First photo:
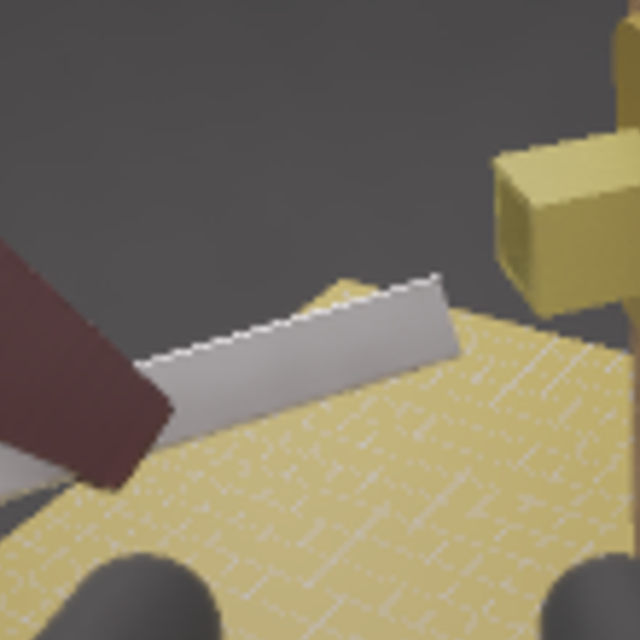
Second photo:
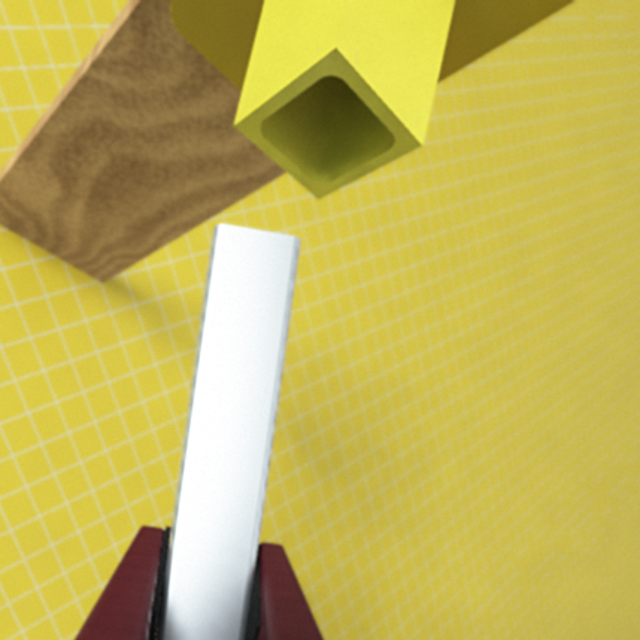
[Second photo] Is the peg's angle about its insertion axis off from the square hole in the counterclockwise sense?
Yes.
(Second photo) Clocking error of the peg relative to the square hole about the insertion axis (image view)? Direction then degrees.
CCW 34 deg
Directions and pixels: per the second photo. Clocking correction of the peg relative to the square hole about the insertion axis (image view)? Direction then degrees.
CW 34 deg
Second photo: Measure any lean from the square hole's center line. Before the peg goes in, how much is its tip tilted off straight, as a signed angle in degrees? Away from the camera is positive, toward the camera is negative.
-5°
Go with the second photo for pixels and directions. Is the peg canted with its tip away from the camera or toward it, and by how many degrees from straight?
Tip toward the camera, 5°
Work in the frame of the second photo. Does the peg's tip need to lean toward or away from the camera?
It needs to lean away from the camera.
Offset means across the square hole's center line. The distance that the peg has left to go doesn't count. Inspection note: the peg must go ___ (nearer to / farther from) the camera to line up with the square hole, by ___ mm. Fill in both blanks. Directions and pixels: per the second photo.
Nearer to, 11 mm
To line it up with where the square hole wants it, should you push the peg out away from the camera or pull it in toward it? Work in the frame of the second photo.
Pull in
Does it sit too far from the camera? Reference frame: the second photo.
Yes.
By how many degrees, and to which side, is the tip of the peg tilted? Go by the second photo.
5° to the left
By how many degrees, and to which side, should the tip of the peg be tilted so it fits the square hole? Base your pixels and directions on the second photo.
5° to the right
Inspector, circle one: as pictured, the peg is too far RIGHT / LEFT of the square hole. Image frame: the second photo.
Left
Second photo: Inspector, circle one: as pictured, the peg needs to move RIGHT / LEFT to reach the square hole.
Right
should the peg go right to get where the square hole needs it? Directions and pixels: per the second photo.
yes
